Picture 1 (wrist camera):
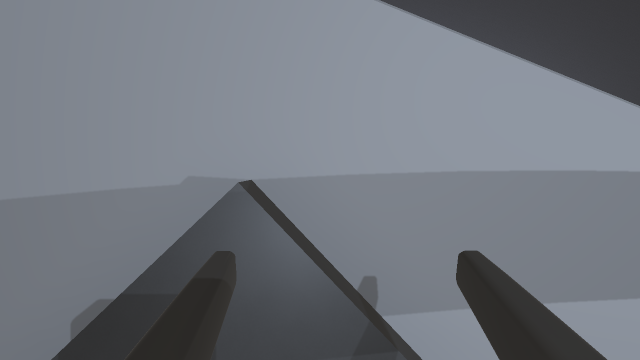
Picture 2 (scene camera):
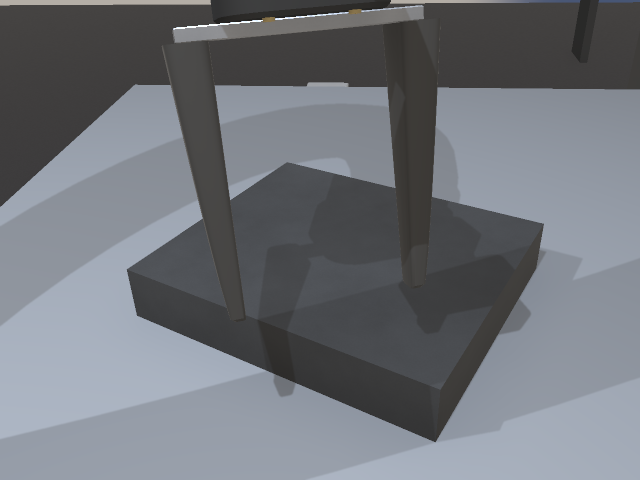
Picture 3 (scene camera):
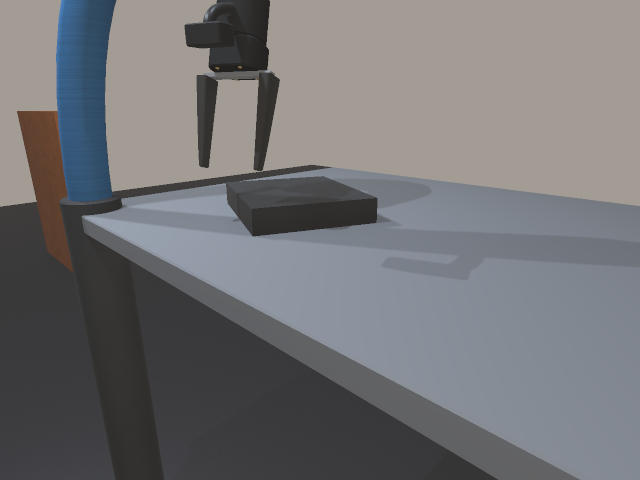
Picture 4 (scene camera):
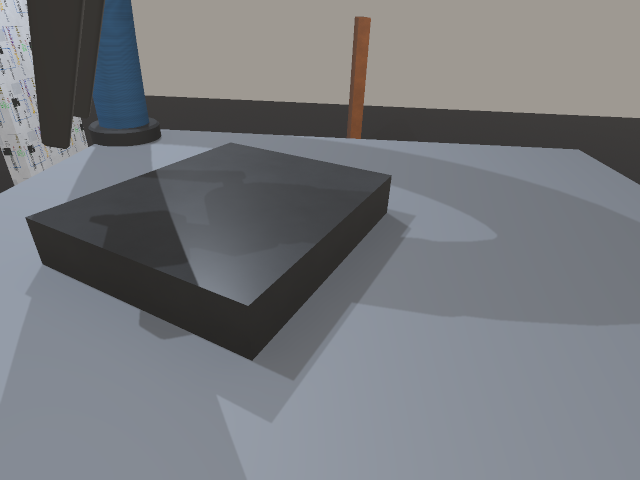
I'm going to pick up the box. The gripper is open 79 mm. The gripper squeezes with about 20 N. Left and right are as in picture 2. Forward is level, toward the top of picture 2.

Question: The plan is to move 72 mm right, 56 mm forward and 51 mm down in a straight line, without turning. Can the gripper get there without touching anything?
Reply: No.
